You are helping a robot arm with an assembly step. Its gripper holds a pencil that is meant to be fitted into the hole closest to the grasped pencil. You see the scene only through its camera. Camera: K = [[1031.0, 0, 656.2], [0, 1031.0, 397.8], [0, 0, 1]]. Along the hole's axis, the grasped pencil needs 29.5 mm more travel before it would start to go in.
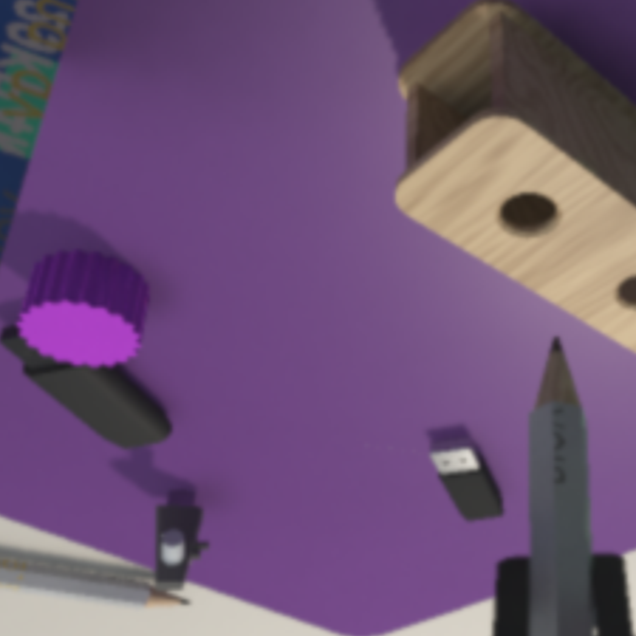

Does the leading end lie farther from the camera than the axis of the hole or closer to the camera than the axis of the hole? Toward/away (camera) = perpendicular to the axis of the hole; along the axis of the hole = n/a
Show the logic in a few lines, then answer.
Leading end at (556, 337), hole at (529, 215)
Gap along the axis ≈ 29.5 mm
Pushed straight in, it lands at (546, 206)
Its miss has a component of 8.5 px closer to the camera
Scale that way ≈ 3.83 px/mm
Offset = 8.5 / 3.83 = 2.2 mm
=> Closer

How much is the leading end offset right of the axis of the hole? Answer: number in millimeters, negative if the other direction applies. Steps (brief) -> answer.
Leading end at (556, 337), hole at (529, 215)
Gap along the axis ≈ 29.5 mm
Pushed straight in, it lands at (546, 206)
Its miss has a component of 17.9 px right
Scale that way ≈ 5.53 px/mm
Offset = 17.9 / 5.53 = 3.2 mm
=> 3.2

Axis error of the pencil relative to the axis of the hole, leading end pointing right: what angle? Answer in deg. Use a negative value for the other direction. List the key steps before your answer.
Leading end at (556, 337)
30 mm back along its center line: (560, 498)
If it were straight, that would be at (568, 498)
The difference has a component of 8.5 px left
At about 6.69 px/mm, that's 8.5 / 6.69 = 1.3 mm
Its back end leans asin(1.3 / 30) = 2° that way, so its leading end points right
=> 2

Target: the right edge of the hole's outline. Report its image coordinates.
(557, 214)

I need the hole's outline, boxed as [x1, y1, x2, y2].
[500, 195, 557, 235]

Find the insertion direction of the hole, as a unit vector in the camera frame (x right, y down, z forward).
[-0.11, -0.84, 0.54]

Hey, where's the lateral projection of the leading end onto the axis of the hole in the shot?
(537, 346)
